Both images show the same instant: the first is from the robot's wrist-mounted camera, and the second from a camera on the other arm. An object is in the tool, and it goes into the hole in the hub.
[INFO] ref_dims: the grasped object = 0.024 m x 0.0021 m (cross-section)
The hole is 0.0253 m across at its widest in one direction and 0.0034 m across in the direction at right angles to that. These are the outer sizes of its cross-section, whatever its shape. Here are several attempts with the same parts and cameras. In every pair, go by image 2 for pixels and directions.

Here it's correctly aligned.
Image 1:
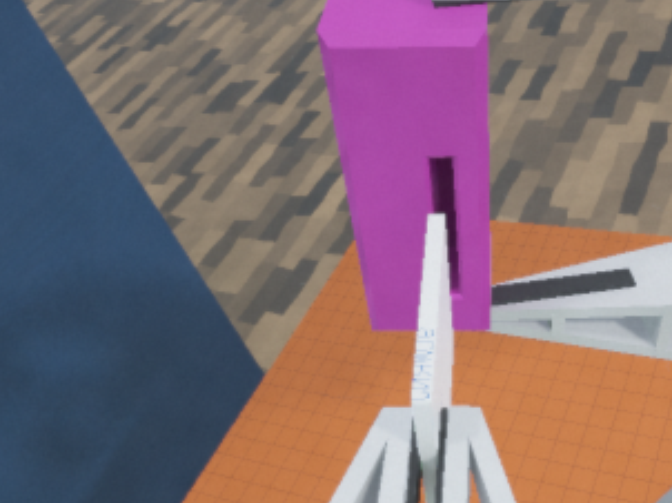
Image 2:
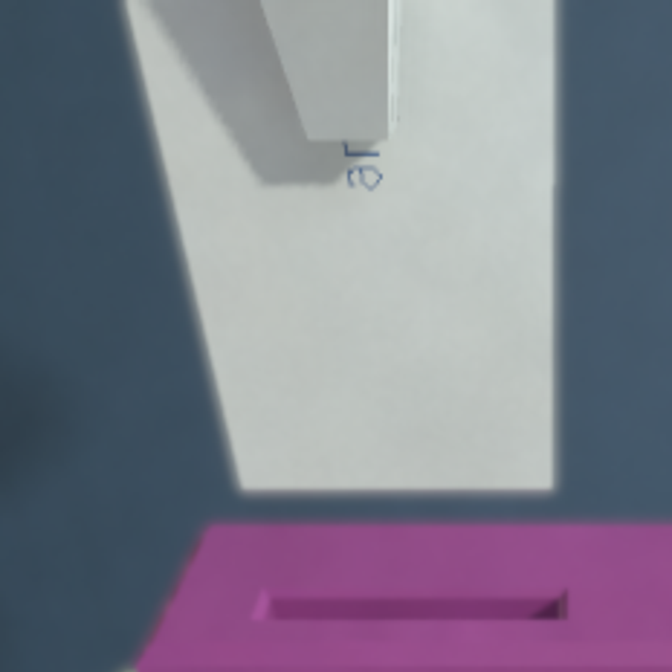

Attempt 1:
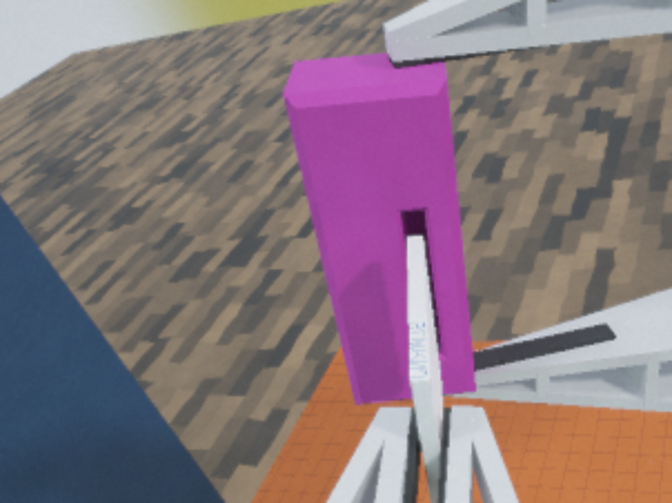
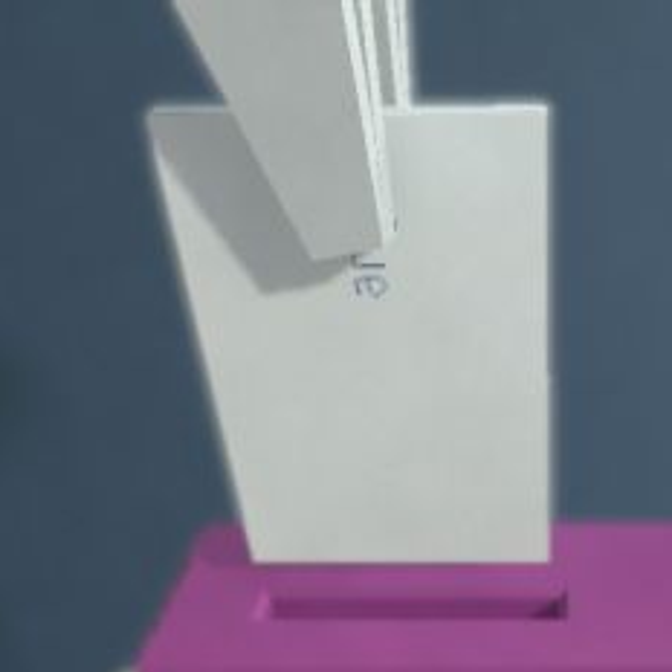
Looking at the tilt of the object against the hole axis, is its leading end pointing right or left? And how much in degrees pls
0°

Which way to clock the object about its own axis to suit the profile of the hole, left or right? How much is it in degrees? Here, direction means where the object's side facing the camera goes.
0°

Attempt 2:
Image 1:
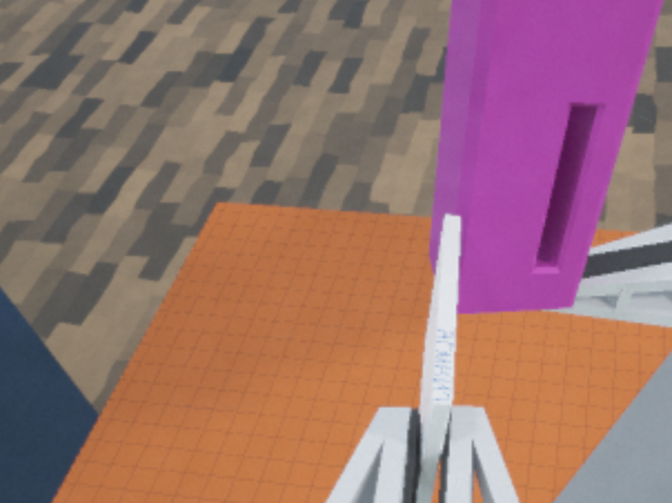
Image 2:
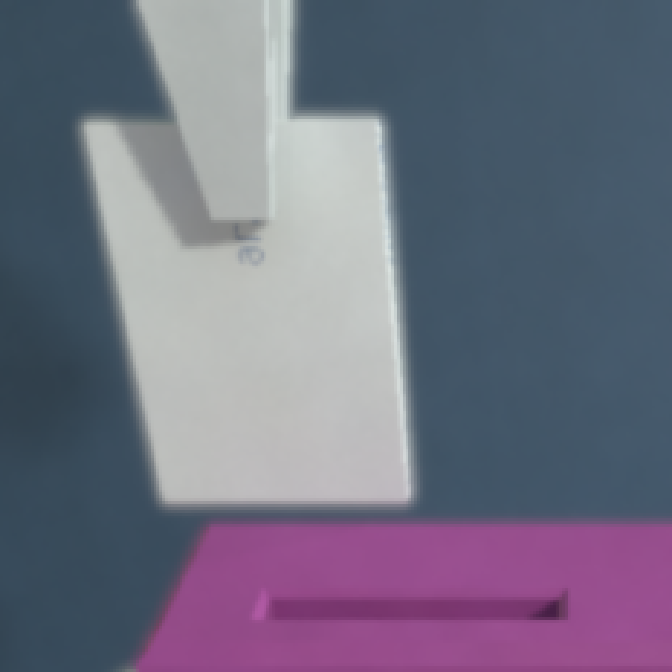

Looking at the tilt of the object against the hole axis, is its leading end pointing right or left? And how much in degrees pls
Left, 2°

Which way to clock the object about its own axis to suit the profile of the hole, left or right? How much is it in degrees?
Right, 2°

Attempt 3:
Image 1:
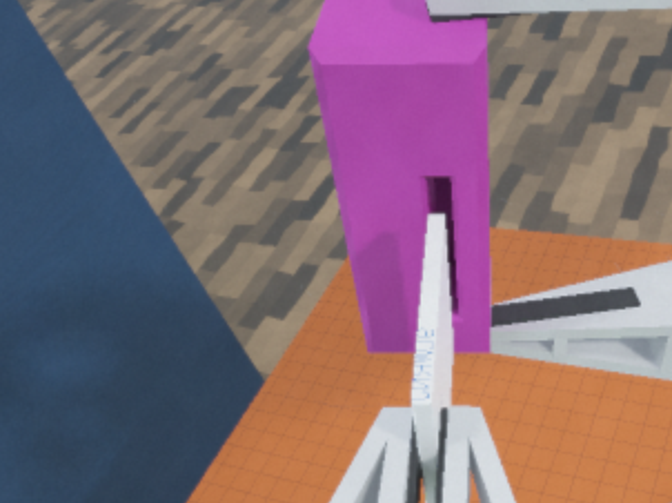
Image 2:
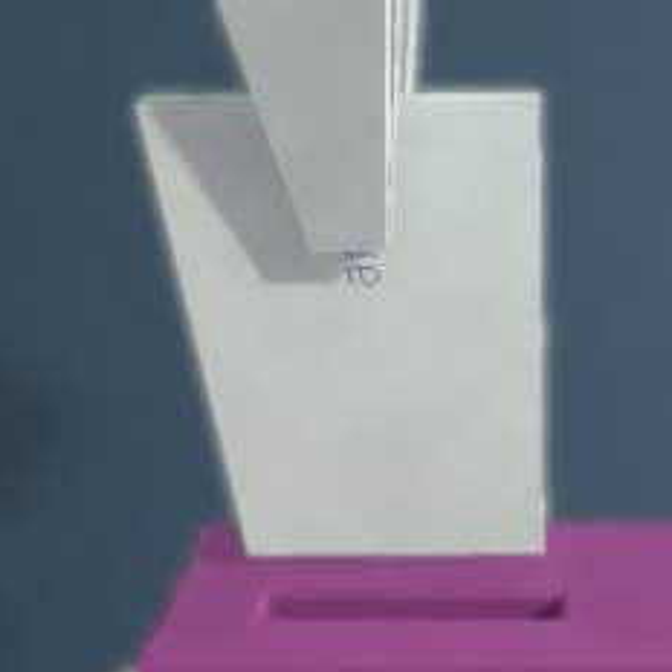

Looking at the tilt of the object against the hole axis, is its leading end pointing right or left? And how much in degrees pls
0°

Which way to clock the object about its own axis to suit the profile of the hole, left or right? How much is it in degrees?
0°

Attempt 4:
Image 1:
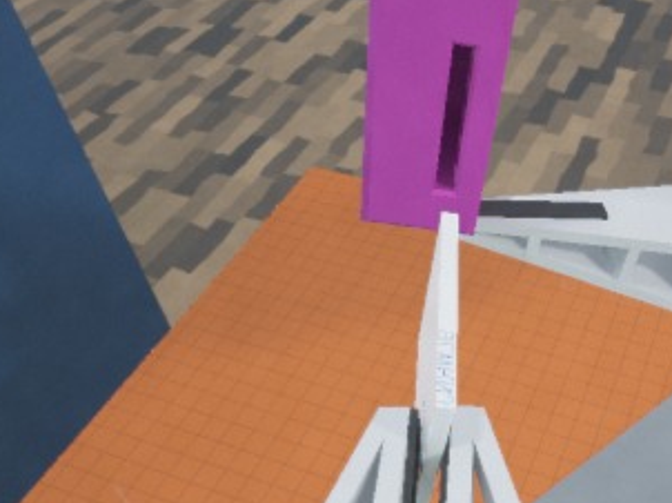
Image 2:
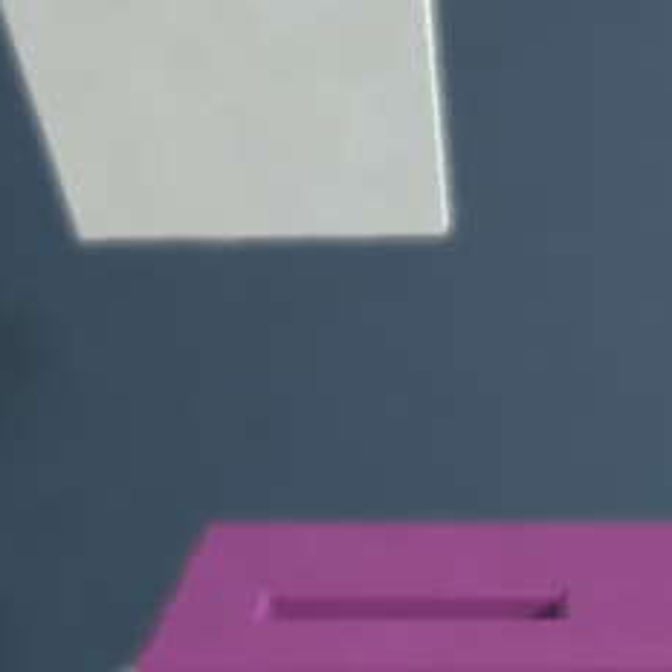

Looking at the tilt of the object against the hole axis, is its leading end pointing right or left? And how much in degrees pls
Right, 1°

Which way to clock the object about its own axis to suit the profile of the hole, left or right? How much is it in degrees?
Right, 2°

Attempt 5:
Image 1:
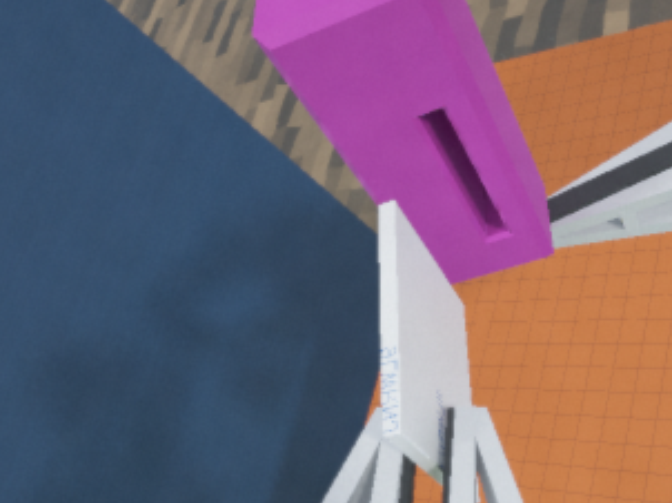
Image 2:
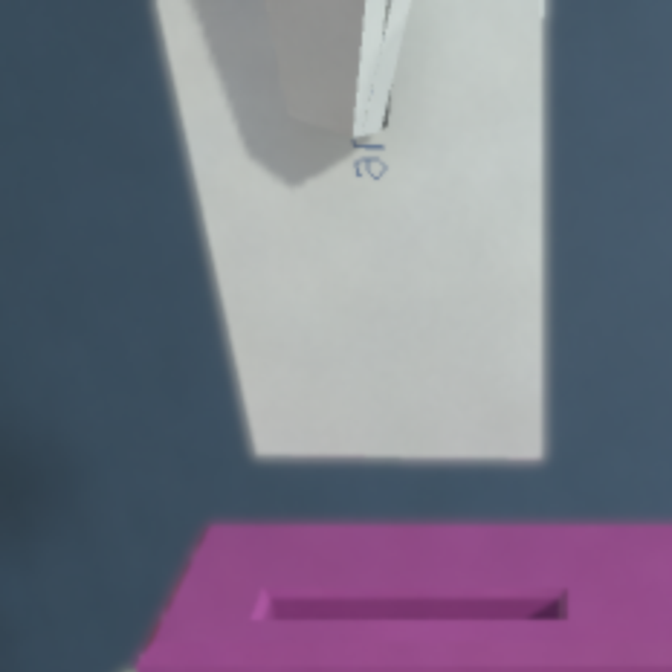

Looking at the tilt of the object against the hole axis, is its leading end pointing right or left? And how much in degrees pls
0°

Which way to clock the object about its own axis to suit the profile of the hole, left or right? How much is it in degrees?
Right, 1°
